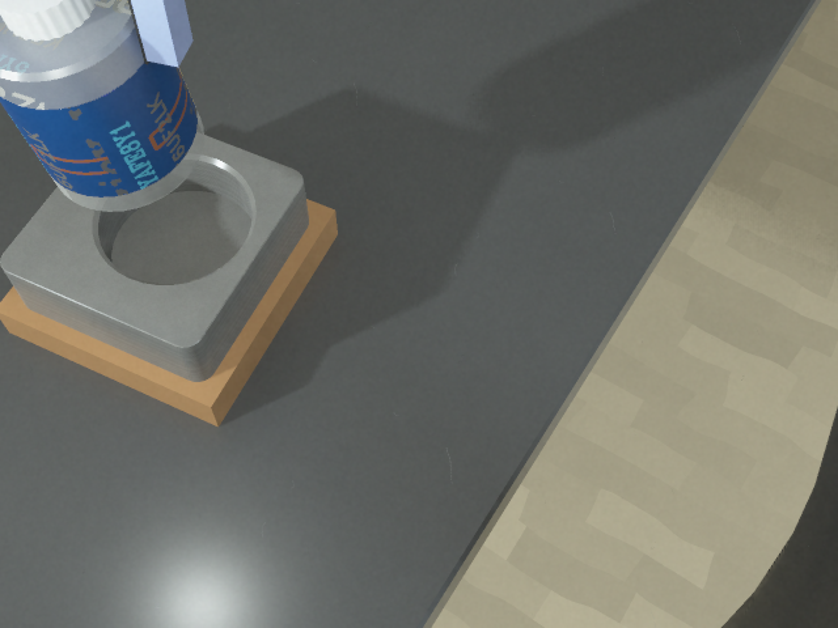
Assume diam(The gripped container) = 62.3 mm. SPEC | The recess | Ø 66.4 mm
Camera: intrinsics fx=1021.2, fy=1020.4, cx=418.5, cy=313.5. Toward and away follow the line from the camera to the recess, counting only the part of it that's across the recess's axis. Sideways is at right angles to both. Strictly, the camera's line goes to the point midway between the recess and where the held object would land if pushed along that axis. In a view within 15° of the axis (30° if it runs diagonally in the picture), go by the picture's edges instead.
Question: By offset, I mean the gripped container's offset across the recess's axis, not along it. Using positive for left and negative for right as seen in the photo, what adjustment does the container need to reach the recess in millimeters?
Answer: -8.6 mm
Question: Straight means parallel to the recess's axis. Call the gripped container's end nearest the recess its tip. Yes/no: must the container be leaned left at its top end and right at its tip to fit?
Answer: no
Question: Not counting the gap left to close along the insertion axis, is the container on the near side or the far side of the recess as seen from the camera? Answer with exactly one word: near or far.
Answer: far
